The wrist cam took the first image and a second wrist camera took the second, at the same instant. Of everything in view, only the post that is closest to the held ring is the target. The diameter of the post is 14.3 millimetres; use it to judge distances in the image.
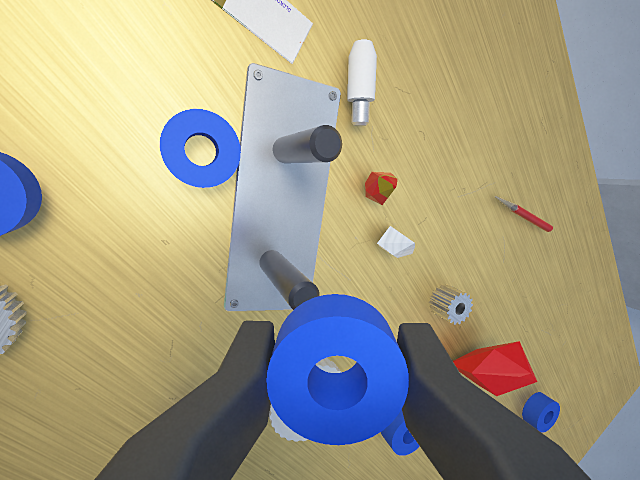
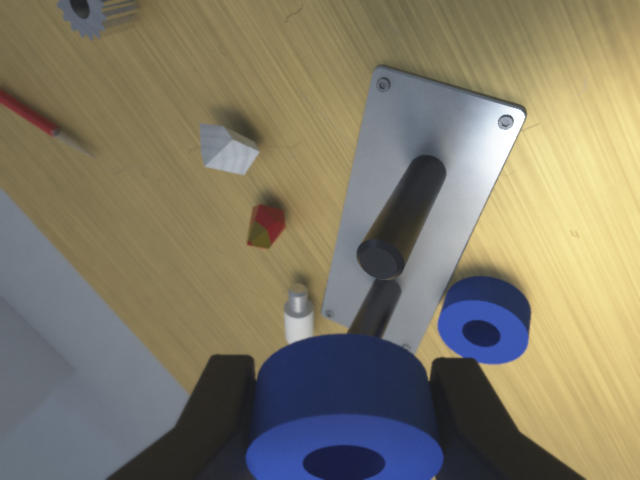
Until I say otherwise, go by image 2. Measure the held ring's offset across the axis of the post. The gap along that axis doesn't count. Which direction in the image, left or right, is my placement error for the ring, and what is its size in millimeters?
Right, 5.5 mm
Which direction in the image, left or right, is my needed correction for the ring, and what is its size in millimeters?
Left, 5.5 mm
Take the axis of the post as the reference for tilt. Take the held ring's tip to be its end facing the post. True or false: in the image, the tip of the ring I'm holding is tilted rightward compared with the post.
False
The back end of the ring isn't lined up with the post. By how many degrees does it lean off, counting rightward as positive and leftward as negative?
+23°
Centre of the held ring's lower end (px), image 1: (335, 350)
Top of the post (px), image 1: (305, 298)
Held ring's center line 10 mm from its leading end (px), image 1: (336, 369)
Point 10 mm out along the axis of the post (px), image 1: (314, 308)
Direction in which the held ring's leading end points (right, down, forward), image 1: [0.01, -0.18, 0.98]
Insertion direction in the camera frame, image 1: [-0.39, -0.21, 0.90]
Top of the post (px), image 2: (378, 263)
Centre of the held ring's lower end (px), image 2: (341, 386)
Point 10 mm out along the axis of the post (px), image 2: (366, 285)
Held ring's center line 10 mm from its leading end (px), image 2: (342, 432)
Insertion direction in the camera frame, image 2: [0.41, -0.55, 0.73]
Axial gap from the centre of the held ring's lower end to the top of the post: 40.6 mm
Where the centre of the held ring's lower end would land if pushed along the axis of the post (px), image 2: (396, 270)
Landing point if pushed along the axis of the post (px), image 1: (293, 299)
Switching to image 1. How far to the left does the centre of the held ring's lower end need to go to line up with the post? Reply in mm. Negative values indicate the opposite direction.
-5.5
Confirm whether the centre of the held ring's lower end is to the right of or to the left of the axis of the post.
Left
